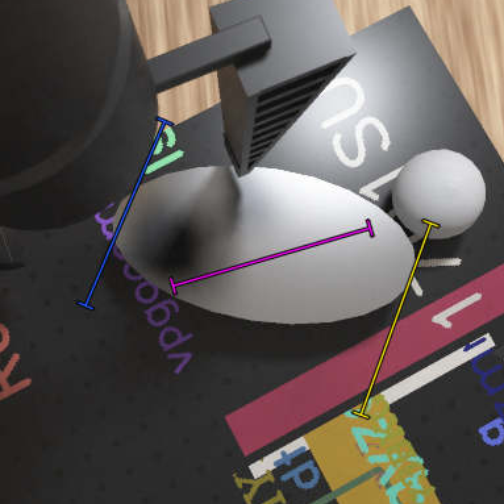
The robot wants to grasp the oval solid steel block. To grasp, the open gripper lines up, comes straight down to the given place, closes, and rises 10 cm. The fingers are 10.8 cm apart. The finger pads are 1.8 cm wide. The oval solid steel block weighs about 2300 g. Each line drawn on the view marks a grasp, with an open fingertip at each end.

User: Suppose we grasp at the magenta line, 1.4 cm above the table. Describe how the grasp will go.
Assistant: A finger hits the oval solid steel block on the way in.
